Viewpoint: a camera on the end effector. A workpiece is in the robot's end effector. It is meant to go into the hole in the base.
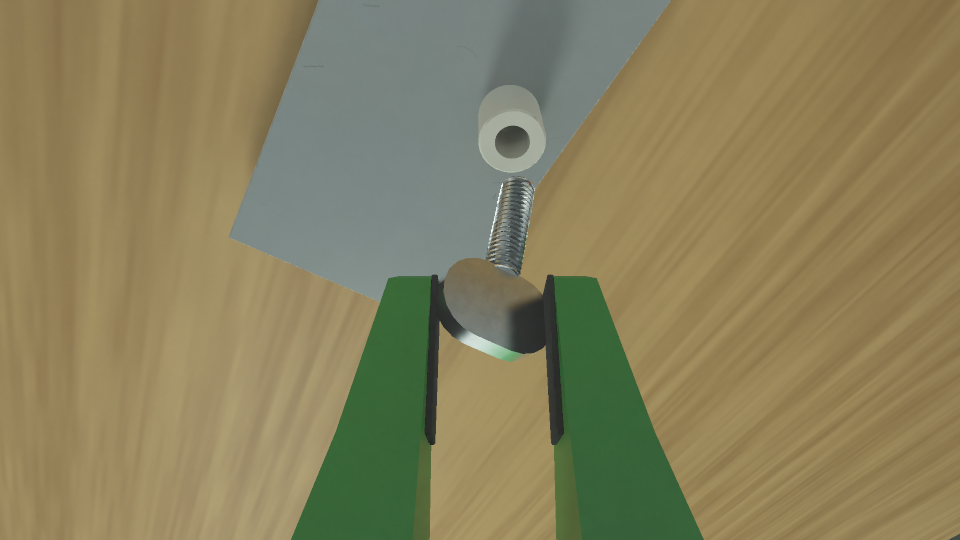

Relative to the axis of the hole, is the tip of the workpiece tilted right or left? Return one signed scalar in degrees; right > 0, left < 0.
12.5
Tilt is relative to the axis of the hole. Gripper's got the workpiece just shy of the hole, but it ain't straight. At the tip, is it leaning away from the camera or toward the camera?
Toward
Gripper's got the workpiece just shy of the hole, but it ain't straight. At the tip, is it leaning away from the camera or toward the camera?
Toward
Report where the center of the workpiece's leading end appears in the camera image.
[518, 187]
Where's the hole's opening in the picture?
[512, 142]
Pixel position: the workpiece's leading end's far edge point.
[520, 199]
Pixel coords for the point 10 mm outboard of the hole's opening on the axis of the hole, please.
[514, 164]
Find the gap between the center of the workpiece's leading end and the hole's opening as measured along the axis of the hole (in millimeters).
20
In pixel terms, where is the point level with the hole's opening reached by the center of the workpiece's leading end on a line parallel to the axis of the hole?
[512, 141]
